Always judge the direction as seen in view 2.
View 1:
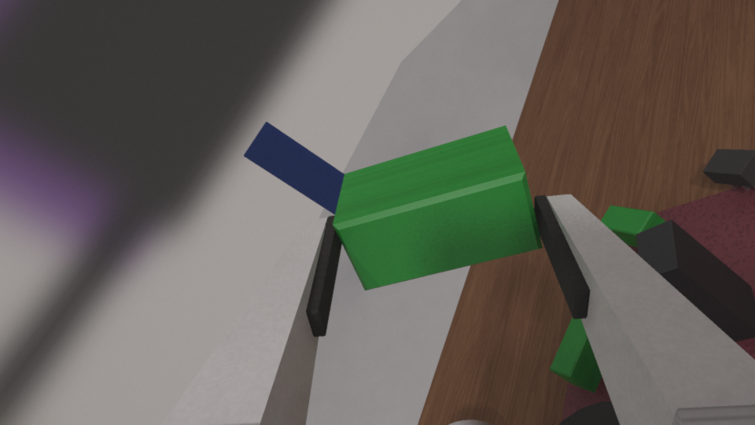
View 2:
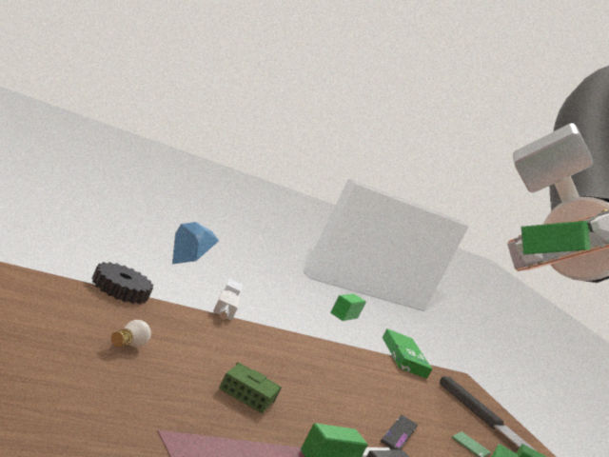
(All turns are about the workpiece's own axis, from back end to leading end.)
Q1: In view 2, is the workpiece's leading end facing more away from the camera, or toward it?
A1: toward
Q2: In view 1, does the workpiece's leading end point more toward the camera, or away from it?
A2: away
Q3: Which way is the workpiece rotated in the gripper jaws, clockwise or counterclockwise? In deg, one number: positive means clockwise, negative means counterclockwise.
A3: 12
